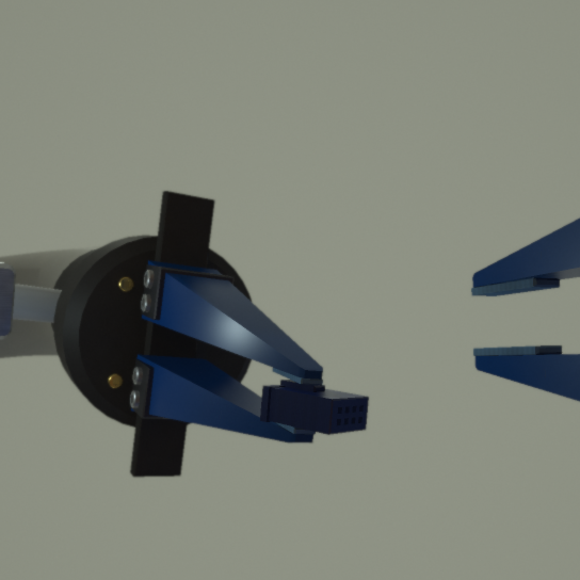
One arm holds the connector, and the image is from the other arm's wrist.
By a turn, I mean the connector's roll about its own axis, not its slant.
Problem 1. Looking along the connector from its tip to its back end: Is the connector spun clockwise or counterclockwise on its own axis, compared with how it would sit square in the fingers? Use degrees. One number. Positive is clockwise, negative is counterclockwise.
0

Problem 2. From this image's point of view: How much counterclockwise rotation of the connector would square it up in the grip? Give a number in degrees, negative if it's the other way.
0
